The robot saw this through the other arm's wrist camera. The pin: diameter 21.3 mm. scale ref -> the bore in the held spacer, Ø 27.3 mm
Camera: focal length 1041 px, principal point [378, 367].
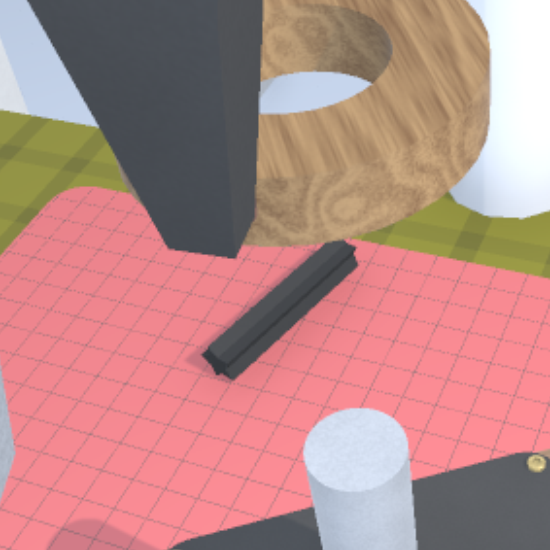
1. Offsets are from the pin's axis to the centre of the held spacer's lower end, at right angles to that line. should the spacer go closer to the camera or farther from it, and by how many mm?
farther from the camera, 2.8 mm
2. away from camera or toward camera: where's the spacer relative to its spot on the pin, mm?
toward camera, 2.8 mm
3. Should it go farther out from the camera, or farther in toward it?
Farther out from the camera, 2.8 mm.
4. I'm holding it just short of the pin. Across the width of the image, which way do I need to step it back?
To the right.
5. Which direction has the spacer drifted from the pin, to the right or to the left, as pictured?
It has drifted to the left.
